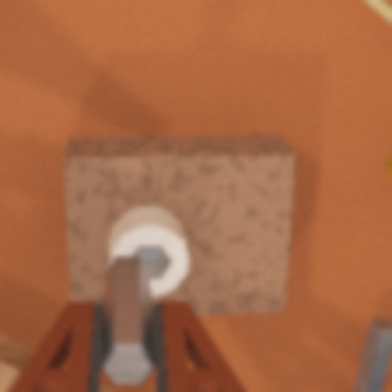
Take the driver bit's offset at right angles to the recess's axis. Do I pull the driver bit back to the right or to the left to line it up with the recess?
right
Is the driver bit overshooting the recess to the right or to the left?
left
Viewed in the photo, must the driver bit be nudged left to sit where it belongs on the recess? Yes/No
No
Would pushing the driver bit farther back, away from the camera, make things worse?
No
